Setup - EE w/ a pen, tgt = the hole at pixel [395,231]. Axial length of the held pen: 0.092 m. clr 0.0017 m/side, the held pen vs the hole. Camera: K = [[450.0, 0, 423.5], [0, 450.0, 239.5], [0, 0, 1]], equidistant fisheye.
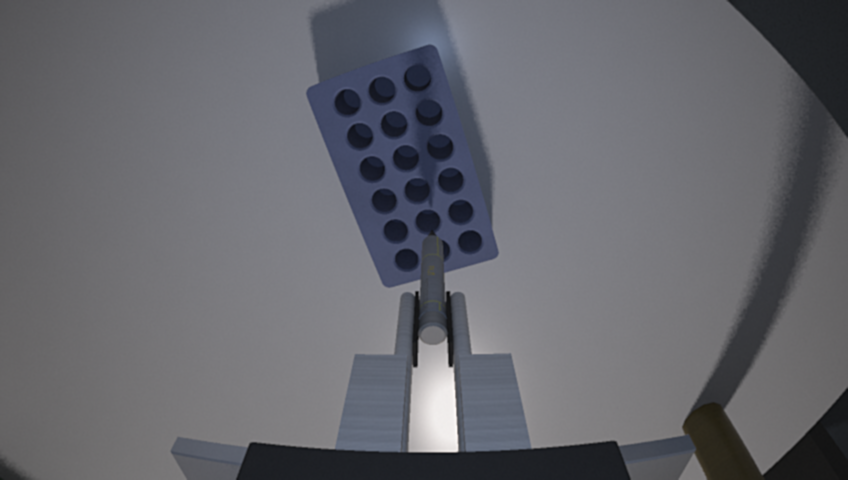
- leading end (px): [432, 230]
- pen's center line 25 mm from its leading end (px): [432, 251]
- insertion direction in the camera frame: [0.01, -0.42, 0.91]
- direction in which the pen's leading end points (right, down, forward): [0.01, -0.42, 0.91]
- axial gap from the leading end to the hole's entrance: 0.80 cm
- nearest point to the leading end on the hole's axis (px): [394, 237]
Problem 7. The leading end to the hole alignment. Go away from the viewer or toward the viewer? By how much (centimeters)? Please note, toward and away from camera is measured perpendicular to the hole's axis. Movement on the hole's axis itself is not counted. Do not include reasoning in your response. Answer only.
0.57 cm away
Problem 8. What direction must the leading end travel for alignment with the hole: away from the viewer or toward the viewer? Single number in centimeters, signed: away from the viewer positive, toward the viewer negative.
0.57
